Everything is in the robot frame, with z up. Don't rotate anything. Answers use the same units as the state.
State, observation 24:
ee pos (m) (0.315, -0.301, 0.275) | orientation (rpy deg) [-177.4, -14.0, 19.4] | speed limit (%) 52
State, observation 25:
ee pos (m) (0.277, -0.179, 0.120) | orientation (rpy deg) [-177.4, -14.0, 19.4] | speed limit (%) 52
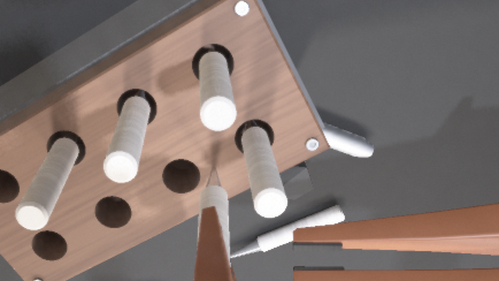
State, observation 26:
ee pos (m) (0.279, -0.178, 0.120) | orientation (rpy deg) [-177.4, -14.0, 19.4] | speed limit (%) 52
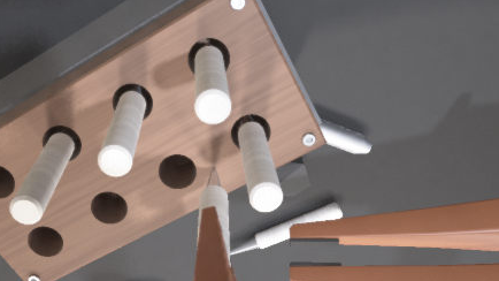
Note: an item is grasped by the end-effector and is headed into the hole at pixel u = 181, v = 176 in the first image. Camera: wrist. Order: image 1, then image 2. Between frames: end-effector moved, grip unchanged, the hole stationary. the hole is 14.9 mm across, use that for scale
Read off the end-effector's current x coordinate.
0.279
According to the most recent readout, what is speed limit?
52%
